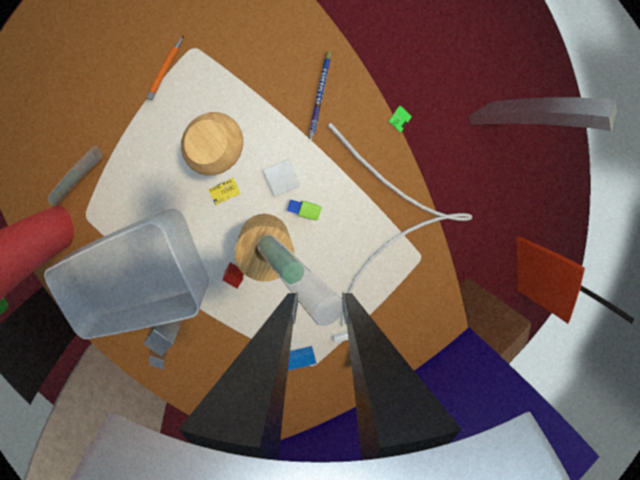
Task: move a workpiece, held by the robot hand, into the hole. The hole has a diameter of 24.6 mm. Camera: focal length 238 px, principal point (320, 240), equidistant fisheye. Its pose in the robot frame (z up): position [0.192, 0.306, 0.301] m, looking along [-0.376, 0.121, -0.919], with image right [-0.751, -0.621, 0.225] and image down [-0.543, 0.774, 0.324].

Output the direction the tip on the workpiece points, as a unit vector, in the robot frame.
[0.24, 0.15, -0.96]

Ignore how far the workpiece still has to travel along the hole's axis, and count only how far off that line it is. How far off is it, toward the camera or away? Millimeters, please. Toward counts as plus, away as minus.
+10 mm

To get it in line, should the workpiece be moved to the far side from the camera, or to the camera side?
To the far side from the camera, 10 mm.

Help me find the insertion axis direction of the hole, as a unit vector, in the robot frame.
[0.00, 0.00, -1.00]

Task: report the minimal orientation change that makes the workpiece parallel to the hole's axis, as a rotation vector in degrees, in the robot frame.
[-9, 14, 0]

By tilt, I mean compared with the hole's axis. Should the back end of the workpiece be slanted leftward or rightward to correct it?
It should be slanted leftward.

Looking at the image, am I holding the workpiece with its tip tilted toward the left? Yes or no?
Yes

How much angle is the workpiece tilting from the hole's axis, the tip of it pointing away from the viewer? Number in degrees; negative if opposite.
-2

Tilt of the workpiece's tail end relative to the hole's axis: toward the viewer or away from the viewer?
Away
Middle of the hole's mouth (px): (266, 251)
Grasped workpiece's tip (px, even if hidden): (267, 243)
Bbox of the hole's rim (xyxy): [255, 241, 277, 261]
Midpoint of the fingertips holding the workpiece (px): (319, 297)
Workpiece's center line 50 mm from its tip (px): (284, 263)
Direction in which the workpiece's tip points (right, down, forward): [-0.49, -0.32, 0.81]
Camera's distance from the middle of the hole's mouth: 26.1 cm
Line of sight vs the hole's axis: 22 deg
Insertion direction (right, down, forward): [-0.23, -0.32, 0.92]
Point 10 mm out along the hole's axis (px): (266, 255)
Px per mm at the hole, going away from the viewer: 0.9

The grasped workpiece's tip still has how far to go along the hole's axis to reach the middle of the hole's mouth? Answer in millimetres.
Unclear at this size: probably 0 to 16 mm. A closer look would settle it.
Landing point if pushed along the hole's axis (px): (267, 242)
